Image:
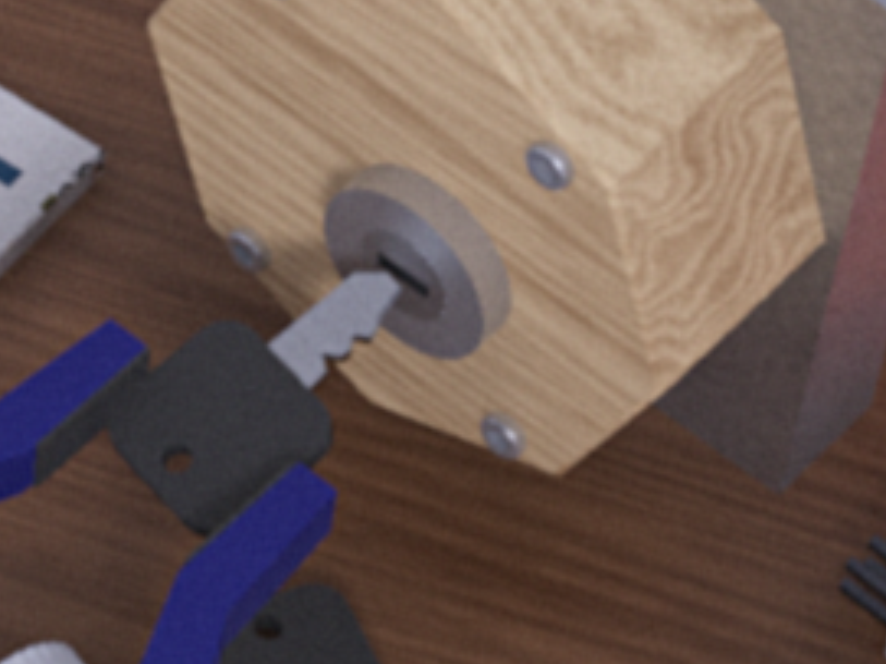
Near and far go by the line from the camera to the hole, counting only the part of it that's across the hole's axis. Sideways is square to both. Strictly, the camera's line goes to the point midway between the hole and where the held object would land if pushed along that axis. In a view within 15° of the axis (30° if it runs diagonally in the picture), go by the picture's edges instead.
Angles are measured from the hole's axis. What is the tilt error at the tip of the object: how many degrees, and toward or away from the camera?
20° toward the camera
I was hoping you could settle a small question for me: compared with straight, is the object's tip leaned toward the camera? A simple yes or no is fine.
Yes
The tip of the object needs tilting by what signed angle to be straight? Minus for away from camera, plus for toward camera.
-20°
